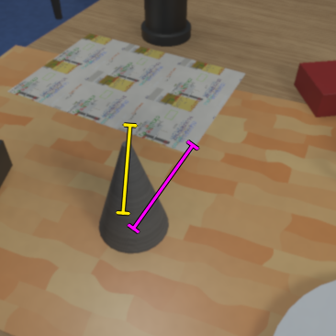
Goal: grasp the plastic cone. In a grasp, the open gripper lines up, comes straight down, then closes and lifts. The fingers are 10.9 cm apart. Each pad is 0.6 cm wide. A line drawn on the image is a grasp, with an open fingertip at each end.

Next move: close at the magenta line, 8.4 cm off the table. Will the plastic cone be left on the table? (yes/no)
yes
